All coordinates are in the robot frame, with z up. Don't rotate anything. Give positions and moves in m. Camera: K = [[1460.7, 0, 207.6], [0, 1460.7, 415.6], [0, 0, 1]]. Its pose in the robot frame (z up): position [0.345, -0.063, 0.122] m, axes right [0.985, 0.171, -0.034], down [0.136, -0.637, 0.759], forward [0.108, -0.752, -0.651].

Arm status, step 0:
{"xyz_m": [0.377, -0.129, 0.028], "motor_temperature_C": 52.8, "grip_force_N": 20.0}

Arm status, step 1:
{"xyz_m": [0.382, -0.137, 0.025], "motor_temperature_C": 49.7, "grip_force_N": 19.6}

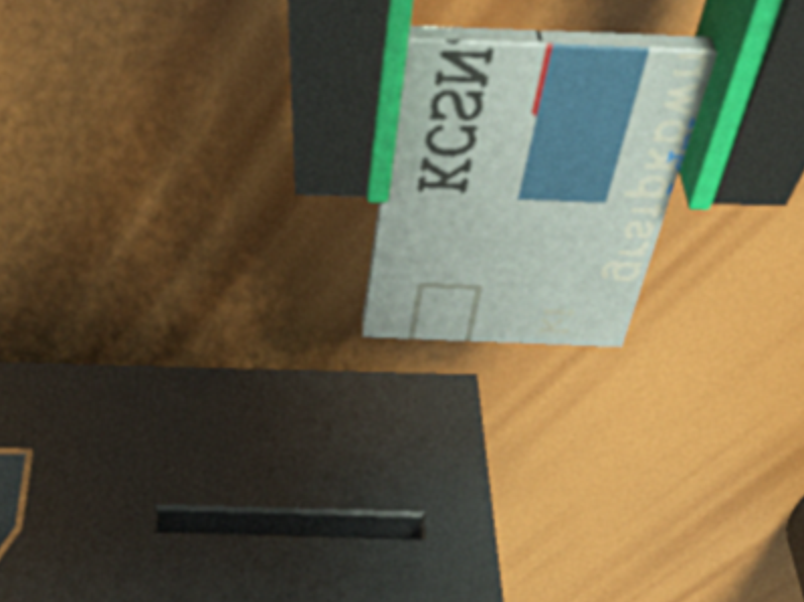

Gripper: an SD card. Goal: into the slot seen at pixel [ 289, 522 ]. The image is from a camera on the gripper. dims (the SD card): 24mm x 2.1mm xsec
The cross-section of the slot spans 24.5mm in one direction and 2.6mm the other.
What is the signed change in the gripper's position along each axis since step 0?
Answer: [0.005, -0.008, -0.003]
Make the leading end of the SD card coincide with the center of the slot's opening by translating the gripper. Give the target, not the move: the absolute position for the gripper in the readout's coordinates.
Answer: [0.366, -0.150, 0.040]
